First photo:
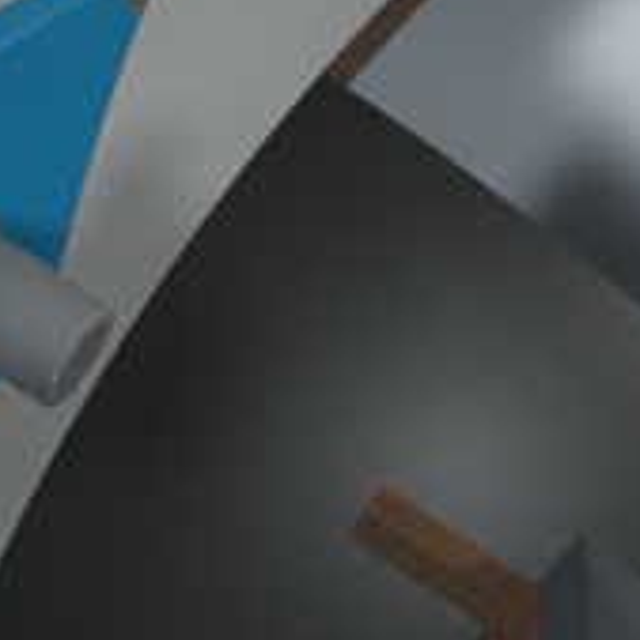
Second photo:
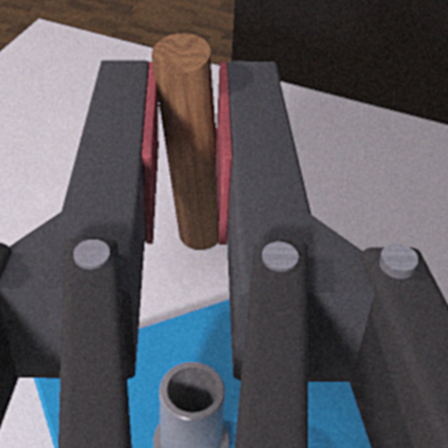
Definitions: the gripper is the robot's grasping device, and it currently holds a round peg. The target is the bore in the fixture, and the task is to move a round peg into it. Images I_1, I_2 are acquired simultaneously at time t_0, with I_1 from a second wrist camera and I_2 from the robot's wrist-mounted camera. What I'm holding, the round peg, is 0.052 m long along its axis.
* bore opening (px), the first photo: (82, 359)
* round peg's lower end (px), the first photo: (365, 509)
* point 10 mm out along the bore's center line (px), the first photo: (138, 396)
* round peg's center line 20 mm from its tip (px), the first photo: (474, 581)
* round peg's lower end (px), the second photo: (201, 231)
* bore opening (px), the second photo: (192, 389)
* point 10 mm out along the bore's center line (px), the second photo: (192, 366)
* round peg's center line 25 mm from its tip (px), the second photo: (192, 157)
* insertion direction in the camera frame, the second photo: [-0.01, 0.76, 0.65]
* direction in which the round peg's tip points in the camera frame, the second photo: [0.08, 0.66, 0.75]
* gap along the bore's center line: 4.72 cm
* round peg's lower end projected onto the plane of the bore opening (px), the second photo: (197, 356)
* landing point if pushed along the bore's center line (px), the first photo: (108, 342)
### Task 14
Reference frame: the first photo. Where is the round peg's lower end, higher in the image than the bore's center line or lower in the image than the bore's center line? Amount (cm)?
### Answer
0.40 cm higher
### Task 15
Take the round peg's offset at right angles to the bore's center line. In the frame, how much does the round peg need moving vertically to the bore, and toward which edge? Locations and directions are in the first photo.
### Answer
4.0 mm, toward the bottom edge
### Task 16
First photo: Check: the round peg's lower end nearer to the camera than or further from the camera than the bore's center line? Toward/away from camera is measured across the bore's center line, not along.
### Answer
further
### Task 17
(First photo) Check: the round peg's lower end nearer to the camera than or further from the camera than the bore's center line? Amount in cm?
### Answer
0.88 cm further
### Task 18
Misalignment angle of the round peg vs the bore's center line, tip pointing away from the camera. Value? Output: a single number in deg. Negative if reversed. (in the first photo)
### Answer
10
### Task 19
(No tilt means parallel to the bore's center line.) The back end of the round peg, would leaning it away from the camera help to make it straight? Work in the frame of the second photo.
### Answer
Yes
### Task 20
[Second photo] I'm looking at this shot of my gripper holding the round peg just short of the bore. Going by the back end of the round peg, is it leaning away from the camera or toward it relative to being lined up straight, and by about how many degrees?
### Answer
Toward the camera, 9°
